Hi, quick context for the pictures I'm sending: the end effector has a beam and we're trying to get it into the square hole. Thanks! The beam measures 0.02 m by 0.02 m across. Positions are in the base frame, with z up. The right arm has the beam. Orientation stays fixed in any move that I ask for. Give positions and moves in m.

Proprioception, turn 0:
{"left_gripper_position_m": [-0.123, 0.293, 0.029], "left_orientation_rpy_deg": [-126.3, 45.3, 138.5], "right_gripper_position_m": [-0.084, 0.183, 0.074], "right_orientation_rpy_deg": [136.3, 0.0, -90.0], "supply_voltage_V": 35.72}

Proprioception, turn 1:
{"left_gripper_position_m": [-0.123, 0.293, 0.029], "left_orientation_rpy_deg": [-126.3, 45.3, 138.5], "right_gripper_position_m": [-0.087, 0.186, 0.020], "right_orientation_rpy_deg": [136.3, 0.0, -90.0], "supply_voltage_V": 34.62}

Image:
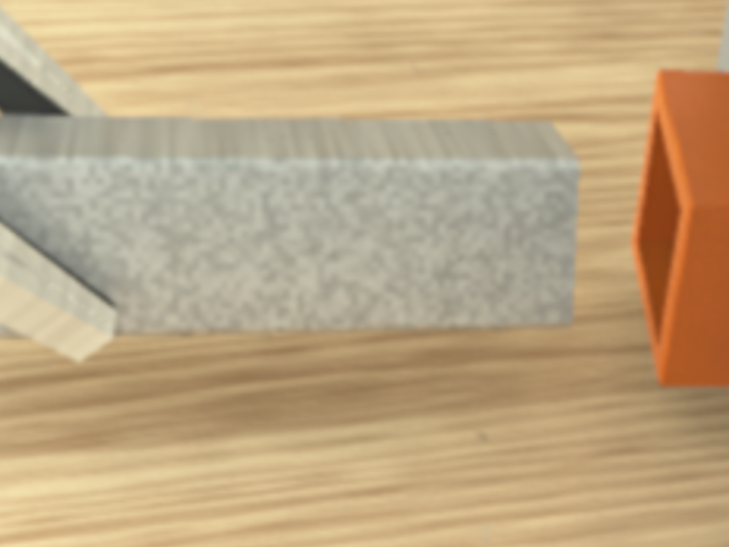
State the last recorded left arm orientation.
[-126.3, 45.3, 138.5]

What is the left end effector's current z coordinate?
0.029 m

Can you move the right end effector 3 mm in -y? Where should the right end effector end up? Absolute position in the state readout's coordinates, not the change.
[-0.087, 0.183, 0.020]
